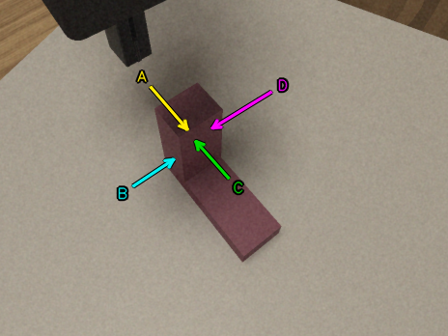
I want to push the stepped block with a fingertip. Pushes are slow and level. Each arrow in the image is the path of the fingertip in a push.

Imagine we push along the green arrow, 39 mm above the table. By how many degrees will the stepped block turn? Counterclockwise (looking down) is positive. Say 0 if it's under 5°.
0
